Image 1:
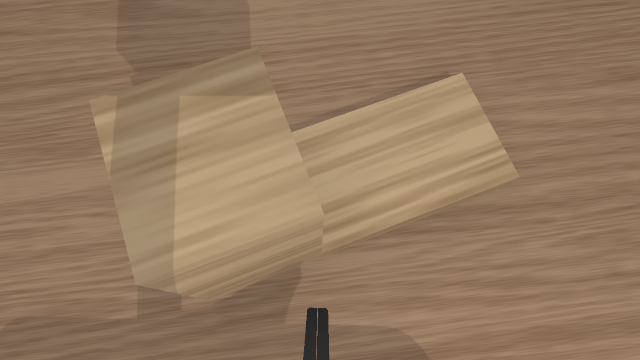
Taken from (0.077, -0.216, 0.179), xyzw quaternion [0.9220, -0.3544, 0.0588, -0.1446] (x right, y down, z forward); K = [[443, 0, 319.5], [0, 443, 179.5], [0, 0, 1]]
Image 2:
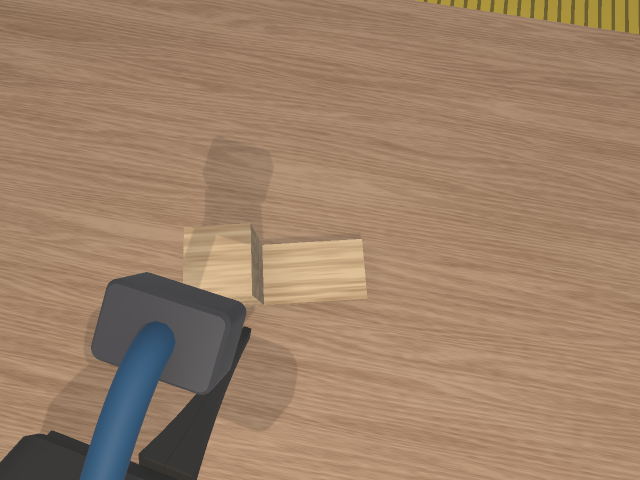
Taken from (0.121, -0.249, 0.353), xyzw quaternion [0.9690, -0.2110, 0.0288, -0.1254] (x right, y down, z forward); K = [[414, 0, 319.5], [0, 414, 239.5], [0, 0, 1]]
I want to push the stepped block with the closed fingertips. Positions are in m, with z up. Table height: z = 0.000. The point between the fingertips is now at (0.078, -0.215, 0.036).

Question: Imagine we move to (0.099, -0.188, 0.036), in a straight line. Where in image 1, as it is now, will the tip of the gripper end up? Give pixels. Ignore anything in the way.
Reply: (309, 211)

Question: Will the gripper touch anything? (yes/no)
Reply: yes

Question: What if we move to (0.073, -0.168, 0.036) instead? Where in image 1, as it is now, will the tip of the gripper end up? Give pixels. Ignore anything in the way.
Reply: (210, 218)

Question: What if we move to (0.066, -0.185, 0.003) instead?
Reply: (242, 281)

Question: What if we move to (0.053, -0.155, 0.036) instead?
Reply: (139, 229)

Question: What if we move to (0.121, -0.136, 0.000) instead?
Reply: (269, 114)

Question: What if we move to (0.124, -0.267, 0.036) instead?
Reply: (543, 346)

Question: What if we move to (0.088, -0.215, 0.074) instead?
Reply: (347, 286)
